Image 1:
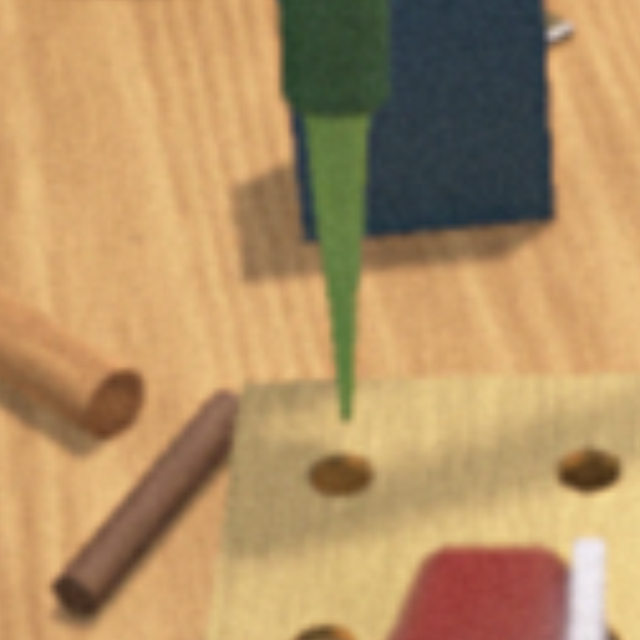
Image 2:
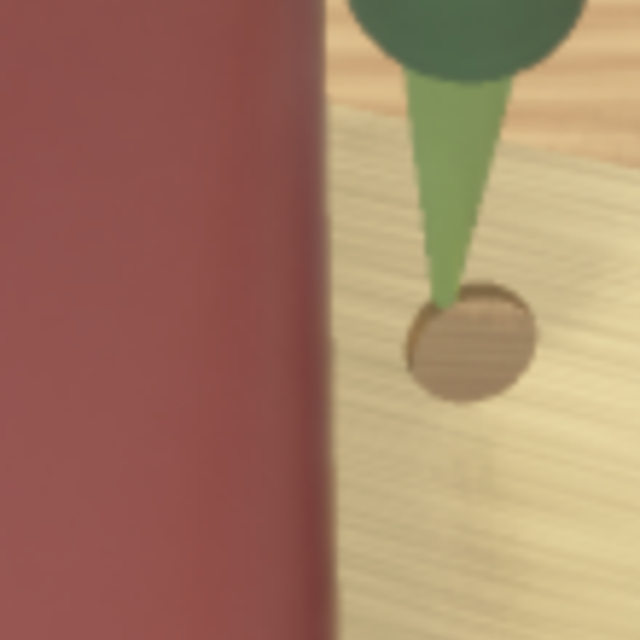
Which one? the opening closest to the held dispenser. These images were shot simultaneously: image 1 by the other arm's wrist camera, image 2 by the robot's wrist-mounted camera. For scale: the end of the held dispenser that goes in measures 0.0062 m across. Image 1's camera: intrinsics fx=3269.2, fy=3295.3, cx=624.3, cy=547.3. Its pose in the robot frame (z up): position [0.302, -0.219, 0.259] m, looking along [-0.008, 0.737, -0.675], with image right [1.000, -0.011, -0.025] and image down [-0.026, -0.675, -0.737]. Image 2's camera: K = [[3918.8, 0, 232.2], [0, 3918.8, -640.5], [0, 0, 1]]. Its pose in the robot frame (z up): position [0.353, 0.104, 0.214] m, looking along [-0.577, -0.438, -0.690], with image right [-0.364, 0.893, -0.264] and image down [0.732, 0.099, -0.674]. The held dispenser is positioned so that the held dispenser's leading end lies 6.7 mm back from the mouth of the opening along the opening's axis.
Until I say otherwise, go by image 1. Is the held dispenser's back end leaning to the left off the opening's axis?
no
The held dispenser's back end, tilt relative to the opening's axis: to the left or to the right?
right
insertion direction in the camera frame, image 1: [0.02, 0.74, 0.68]
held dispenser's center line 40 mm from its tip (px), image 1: (333, 34)
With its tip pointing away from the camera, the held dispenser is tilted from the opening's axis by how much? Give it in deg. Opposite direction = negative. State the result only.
-16
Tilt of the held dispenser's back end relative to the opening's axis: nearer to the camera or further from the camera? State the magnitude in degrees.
further, 16°
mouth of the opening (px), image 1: (341, 475)
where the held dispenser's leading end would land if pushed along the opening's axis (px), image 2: (474, 363)
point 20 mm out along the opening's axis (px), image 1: (324, 320)
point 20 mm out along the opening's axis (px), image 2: (376, 129)
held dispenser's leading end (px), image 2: (443, 295)
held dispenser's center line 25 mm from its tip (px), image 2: (459, 66)
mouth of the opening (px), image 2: (470, 342)
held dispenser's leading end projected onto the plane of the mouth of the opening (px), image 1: (352, 471)
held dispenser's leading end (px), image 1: (346, 420)
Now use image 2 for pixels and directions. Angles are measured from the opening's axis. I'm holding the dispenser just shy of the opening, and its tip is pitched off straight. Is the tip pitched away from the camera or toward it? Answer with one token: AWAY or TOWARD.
AWAY
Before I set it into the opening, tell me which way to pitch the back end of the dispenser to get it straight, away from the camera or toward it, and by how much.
Away from the camera by 12°
